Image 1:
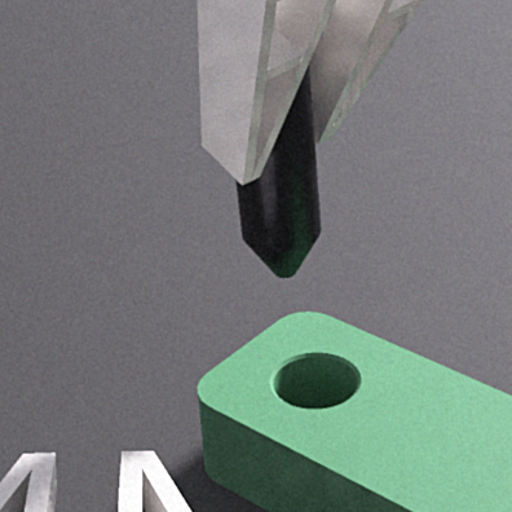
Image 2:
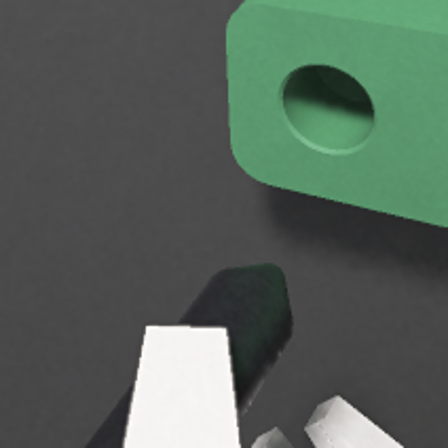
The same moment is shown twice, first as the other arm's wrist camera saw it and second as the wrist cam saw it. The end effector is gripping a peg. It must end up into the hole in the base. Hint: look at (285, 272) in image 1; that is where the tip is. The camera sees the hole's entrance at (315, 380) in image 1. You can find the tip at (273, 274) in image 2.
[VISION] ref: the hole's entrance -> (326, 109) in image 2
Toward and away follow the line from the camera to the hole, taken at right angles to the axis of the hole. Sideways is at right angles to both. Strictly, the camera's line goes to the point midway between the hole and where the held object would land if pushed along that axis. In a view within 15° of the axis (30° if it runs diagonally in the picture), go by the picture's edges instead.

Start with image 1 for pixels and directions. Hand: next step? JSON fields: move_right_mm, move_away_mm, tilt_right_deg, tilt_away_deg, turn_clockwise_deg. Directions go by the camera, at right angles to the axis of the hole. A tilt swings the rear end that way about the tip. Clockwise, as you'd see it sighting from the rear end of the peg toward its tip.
{"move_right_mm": 4.1, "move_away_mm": 7.5, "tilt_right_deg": 2, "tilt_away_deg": -2, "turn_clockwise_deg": 0}
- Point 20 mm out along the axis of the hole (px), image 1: (312, 280)
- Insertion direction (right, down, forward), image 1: [0.05, 0.83, 0.55]
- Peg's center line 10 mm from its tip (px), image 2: (238, 324)
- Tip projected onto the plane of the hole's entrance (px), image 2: (337, 160)
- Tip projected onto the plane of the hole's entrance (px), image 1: (291, 409)

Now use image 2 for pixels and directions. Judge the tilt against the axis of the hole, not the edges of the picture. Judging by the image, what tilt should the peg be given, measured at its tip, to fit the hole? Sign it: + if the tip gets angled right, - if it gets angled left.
-3°
